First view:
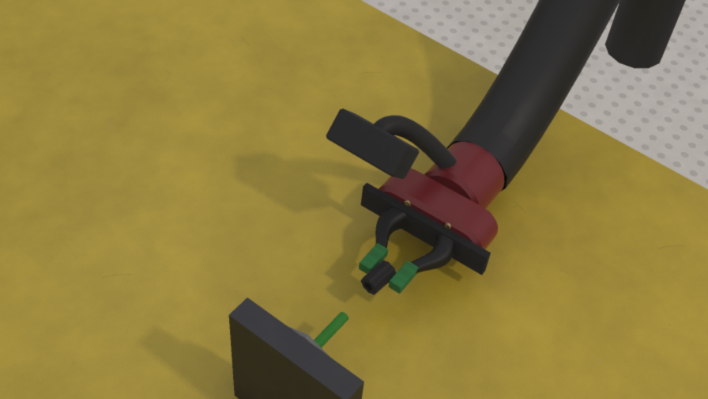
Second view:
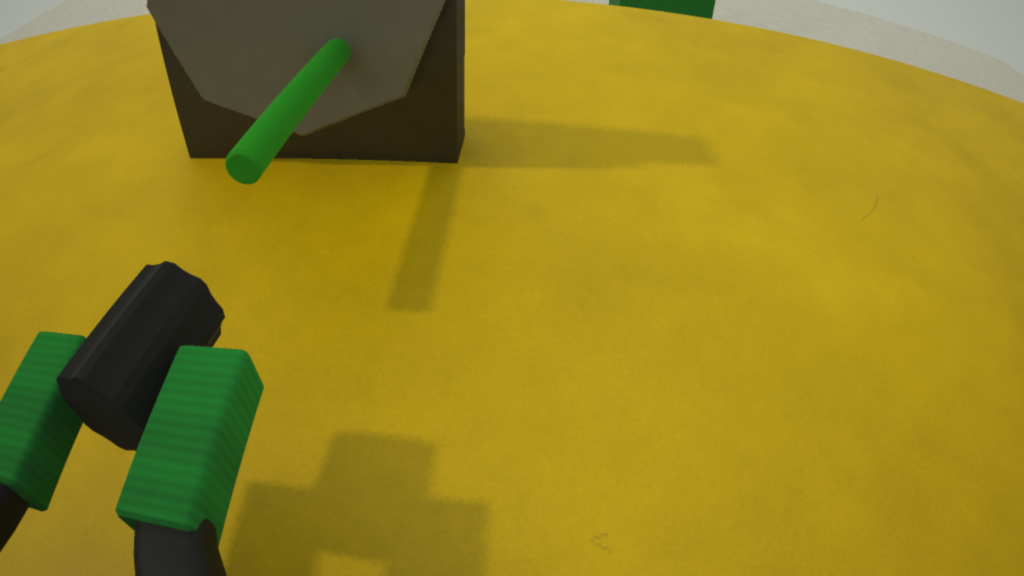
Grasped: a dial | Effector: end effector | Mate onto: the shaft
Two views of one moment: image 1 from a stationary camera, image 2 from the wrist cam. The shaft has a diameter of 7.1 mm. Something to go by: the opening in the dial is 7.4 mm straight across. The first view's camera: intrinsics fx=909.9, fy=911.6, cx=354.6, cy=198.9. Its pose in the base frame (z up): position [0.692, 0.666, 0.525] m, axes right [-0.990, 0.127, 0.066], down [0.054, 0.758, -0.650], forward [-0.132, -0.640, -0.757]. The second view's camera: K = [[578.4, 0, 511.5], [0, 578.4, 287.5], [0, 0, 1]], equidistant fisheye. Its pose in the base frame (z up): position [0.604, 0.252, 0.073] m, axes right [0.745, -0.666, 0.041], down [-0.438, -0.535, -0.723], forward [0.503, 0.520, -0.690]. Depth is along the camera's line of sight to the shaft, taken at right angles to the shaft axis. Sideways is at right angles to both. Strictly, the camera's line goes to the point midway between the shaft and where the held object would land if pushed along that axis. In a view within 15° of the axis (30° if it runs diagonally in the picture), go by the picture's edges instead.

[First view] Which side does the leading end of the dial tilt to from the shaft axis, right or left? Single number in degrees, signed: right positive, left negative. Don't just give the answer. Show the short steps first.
Leading end at (368, 286)
20 mm back along its center line: (388, 269)
If it were straight, that would be at (385, 268)
The difference has a component of 2.2 px right
At about 1.46 px/mm, that's 2.2 / 1.46 = 1.5 mm
Its back end leans asin(1.5 / 20) = 4° that way, so its leading end points left
Answer: -4
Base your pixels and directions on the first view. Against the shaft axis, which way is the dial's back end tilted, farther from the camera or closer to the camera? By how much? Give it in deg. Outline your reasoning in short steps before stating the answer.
Leading end at (368, 286)
20 mm back along its center line: (388, 269)
If it were straight, that would be at (385, 268)
The difference has a component of 1.1 px closer to the camera
At about 0.76 px/mm, that's 1.1 / 0.76 = 1.4 mm
Its back end leans asin(1.4 / 20) = 4° that way, so its leading end points farther from the camera
Answer: 4° closer
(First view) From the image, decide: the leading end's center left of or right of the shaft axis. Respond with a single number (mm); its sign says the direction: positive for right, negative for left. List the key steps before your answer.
Leading end at (368, 286), shaft at (344, 315)
Gap along the axis ≈ 29.6 mm
Pushed straight on, it lands at (341, 314)
Its miss has a component of 3.2 px left
Scale that way ≈ 1.53 px/mm
Offset = 3.2 / 1.53 = 2.1 mm
Answer: -2.1
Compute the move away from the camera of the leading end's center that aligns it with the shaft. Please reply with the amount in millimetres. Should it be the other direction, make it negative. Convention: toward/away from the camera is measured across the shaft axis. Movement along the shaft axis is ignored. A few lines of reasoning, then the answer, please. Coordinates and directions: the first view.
The first view: leading end at (368, 286), shaft at (344, 315)
The second view: leading end at (182, 300), shaft at (241, 169)
Let g be the gap along the axis, d the offset away from the first view's camera, and s the offset to the right in the first view
s ≈ -2.1 mm
In the first view it looks 24.8 mm out along the axis: 0.89 g - 0.46 d = 24.8
In the second view it looks 3.7 mm across the axis (right is positive): 0.9 d - 0.43 s = 3.7
Solving: g = 29.5 mm, d = 3.1 mm
Answer: -3.1
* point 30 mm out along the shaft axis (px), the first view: (372, 286)
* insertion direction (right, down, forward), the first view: [-0.61, 0.57, -0.55]
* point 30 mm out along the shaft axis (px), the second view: (159, 289)
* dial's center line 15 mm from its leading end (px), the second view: (125, 380)
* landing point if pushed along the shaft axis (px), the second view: (259, 179)
